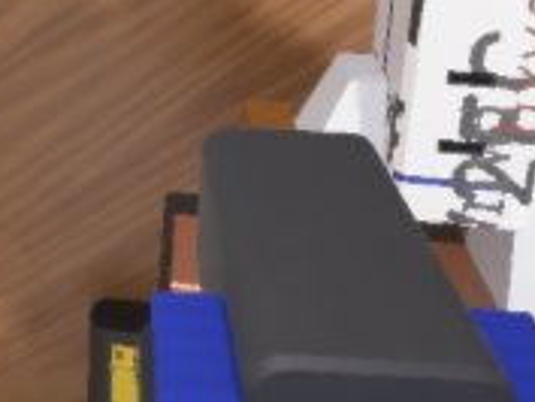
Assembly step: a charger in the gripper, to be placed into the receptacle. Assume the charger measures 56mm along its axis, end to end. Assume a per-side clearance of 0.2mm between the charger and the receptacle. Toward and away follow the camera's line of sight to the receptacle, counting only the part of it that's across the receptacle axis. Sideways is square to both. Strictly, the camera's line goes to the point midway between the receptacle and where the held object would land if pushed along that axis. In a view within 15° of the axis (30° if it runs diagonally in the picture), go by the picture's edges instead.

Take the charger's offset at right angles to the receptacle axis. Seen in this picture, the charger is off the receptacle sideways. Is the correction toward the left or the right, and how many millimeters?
Toward the right, 31 mm
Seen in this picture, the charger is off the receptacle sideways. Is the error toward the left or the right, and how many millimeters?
Toward the left, 31 mm
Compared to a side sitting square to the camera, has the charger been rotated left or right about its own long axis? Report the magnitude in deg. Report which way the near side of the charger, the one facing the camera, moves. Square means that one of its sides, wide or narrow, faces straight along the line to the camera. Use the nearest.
19.5 degrees right
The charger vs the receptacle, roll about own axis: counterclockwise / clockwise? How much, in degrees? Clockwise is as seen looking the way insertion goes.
0.0 degrees
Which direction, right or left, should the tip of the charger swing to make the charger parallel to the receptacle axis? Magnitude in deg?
5.8 degrees right
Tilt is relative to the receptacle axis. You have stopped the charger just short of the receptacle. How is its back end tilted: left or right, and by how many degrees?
Right, 5.8°
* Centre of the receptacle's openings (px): (465, 114)
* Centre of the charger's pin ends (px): (261, 140)
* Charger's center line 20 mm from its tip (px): (287, 221)
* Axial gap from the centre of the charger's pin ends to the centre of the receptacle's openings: 12 mm
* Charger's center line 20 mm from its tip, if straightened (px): (272, 224)
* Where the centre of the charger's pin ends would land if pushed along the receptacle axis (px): (256, 100)
